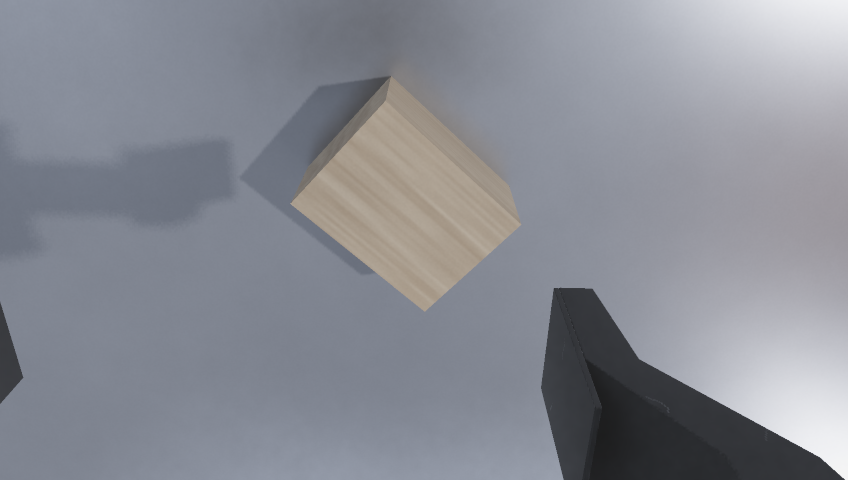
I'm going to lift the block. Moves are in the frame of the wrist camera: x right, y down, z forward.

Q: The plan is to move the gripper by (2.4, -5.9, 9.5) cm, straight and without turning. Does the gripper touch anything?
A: No
